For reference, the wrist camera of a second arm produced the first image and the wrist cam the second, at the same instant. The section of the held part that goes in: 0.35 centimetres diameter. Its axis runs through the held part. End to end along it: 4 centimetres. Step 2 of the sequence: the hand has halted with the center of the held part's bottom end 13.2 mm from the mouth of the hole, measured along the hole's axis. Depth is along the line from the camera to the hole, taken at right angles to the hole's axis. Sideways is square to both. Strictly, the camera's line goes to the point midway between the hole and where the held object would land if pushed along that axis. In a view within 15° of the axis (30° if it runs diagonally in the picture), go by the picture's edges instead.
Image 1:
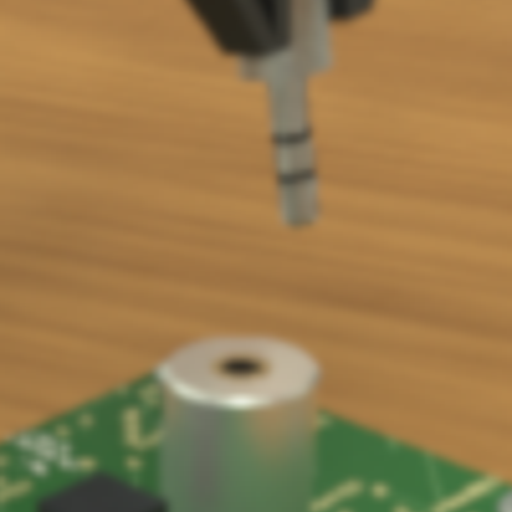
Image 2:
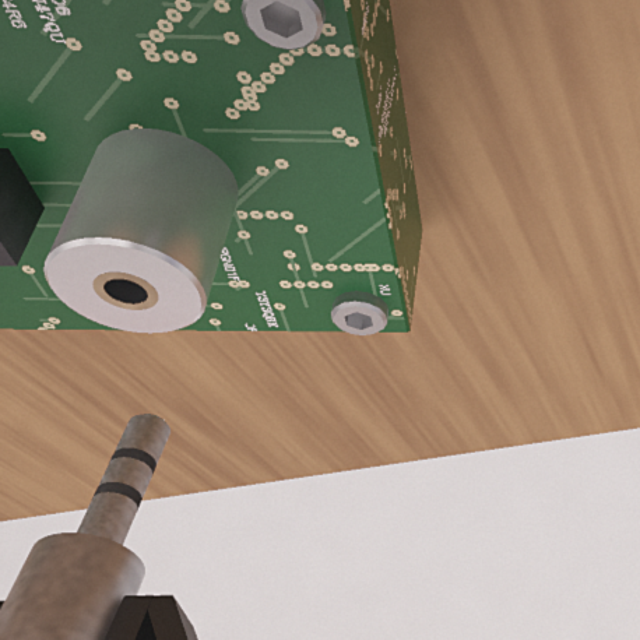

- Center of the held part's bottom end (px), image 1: (301, 222)
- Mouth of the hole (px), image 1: (241, 367)
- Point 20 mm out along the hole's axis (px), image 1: (248, 162)
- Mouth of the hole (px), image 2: (126, 291)
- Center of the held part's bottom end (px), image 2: (151, 422)
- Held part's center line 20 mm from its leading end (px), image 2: (56, 636)
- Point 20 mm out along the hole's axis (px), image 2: (54, 482)
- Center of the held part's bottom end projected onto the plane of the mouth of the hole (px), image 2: (188, 304)
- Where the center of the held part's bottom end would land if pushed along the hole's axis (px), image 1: (294, 355)
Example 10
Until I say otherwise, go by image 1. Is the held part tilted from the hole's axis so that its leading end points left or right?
Right
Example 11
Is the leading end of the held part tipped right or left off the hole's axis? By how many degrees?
Right, 8.2°
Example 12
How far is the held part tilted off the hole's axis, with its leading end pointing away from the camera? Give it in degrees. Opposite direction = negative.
-5.9
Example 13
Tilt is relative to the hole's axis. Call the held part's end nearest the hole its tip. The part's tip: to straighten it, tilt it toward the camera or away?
Away, by 5.9°.
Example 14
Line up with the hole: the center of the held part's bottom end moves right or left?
Left
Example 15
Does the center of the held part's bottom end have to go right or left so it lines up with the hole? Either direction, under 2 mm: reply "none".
Left
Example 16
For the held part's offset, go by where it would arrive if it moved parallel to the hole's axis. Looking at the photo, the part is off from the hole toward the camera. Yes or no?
No
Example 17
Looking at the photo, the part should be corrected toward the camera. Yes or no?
Yes
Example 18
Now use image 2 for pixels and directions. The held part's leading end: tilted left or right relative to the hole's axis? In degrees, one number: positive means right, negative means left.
5.4
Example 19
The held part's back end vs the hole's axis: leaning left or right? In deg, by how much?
Left, 5.4°
